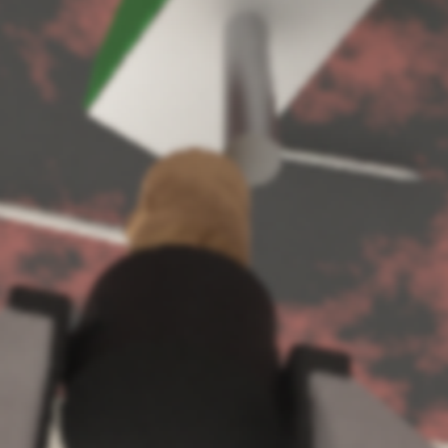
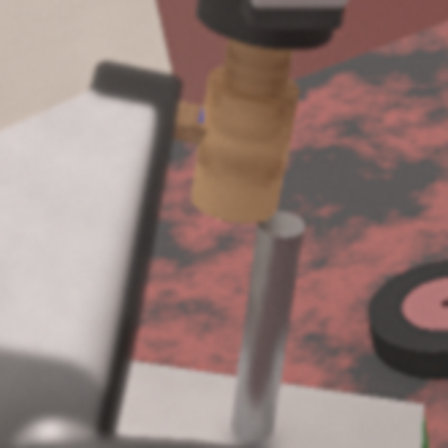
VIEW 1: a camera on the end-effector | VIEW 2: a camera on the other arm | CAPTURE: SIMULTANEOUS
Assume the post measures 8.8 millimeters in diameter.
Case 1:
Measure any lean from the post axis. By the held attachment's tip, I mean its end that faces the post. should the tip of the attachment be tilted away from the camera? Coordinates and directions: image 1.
no
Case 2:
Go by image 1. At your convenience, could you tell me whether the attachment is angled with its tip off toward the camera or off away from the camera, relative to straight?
Away
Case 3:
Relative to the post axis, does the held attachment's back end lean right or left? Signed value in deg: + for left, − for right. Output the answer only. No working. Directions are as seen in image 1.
2
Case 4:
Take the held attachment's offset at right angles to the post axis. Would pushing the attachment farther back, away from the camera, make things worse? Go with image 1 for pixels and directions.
Yes
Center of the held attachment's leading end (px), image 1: (195, 194)
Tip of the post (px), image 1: (251, 160)
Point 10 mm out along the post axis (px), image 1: (252, 195)
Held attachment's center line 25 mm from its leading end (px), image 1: (185, 282)
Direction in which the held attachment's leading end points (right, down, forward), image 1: [0.00, -0.60, 0.80]
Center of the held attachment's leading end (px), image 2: (234, 202)
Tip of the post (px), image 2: (280, 224)
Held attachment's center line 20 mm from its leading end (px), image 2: (250, 104)
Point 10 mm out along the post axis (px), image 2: (287, 177)
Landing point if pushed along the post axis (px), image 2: (233, 206)
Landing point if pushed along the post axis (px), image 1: (195, 192)
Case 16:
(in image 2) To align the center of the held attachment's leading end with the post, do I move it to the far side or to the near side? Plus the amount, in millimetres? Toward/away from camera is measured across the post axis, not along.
4.0 mm to the near side
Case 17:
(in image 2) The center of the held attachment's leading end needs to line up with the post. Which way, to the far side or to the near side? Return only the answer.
Near side
